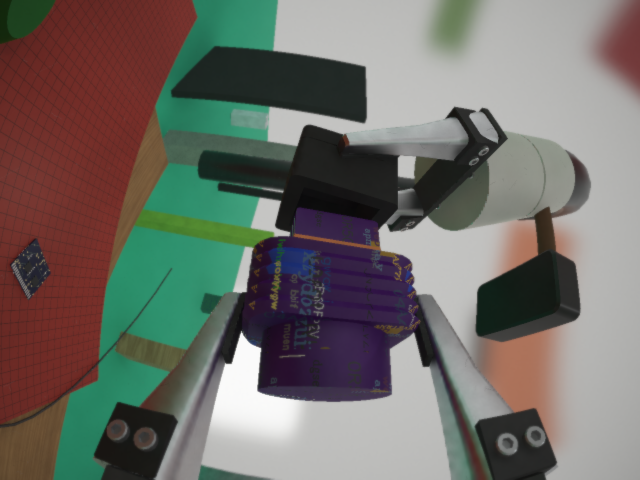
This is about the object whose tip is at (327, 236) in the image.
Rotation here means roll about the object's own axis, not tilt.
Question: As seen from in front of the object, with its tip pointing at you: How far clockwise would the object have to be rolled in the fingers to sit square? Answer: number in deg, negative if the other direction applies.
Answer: +15
